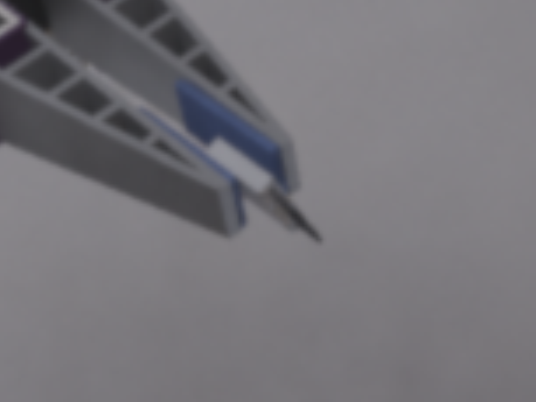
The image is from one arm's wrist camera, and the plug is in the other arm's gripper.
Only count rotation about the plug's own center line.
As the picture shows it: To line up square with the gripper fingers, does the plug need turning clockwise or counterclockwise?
clockwise
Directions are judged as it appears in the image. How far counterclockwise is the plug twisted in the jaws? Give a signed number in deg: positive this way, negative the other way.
19
